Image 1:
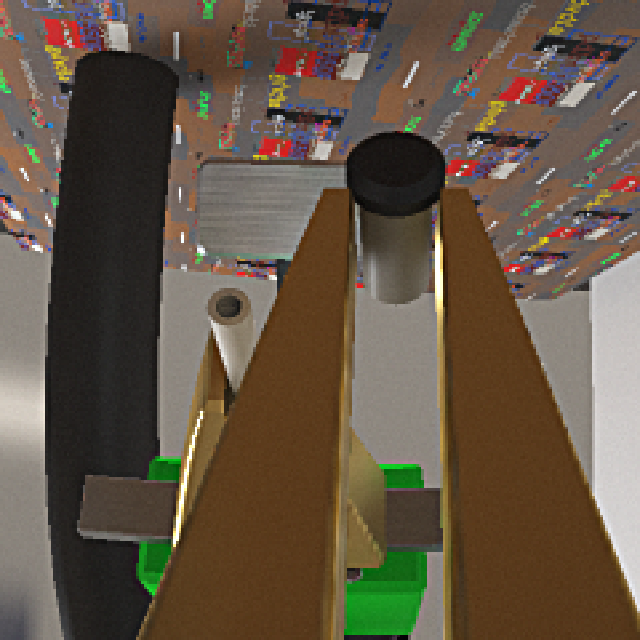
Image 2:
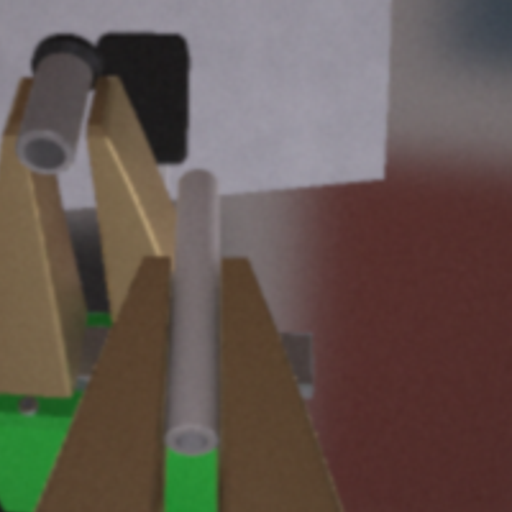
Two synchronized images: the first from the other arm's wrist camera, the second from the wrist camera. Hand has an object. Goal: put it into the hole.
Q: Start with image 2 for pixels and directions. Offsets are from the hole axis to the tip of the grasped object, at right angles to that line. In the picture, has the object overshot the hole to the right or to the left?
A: It has overshot to the right.
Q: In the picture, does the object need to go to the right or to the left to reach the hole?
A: It needs to go to the left.
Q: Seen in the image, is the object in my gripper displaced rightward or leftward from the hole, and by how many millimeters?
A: Rightward, 24.5 mm
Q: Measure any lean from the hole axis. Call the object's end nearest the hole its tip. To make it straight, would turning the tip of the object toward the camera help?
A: Yes
